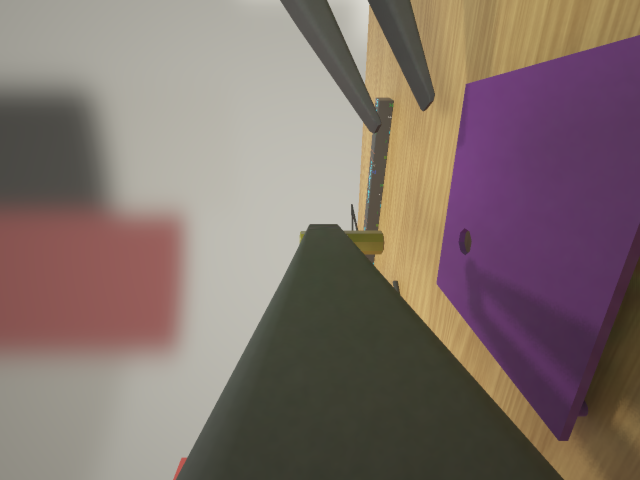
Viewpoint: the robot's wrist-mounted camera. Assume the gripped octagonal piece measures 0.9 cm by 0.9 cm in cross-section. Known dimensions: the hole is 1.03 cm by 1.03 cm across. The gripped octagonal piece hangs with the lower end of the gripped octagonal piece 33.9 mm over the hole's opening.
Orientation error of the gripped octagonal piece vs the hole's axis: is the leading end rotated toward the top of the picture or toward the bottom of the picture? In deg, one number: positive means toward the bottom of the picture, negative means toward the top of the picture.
0

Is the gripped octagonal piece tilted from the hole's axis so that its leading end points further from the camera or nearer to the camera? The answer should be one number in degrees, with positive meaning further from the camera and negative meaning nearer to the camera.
0
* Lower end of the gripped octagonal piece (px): (381, 242)
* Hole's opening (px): (464, 241)
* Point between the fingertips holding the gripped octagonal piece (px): (323, 240)
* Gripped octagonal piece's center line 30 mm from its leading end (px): (307, 242)
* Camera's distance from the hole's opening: 14.0 cm
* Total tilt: 0°
